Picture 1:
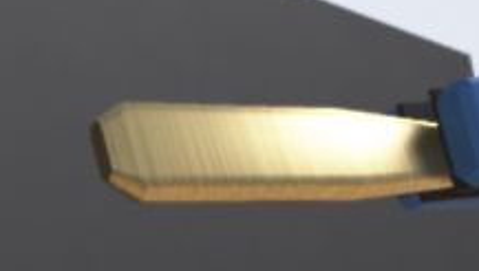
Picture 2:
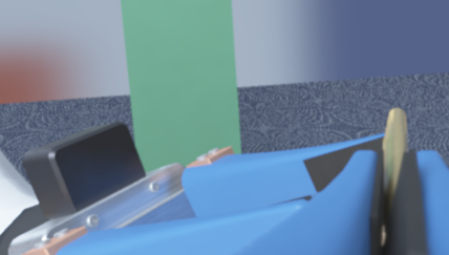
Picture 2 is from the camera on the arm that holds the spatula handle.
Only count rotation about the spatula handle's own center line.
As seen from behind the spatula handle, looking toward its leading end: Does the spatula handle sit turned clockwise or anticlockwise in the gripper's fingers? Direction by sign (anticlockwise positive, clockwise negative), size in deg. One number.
-11.8

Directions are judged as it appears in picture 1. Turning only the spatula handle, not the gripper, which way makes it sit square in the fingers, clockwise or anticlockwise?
Clockwise

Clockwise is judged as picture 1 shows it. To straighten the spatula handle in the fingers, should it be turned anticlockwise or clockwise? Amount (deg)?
Clockwise, 11.8 deg
